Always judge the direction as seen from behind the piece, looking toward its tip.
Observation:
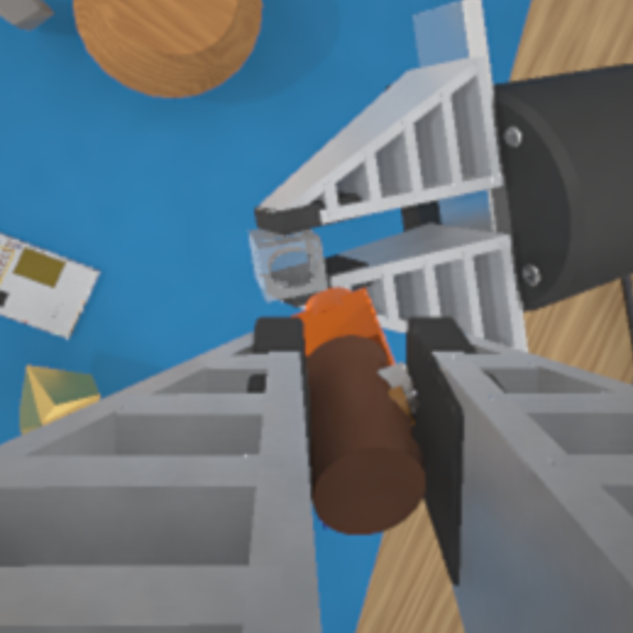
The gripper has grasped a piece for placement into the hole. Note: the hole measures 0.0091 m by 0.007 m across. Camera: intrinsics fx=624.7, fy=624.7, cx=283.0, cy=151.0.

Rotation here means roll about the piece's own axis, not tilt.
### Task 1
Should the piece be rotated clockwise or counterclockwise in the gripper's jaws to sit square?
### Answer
clockwise

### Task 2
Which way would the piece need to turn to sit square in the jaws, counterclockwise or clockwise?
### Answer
clockwise
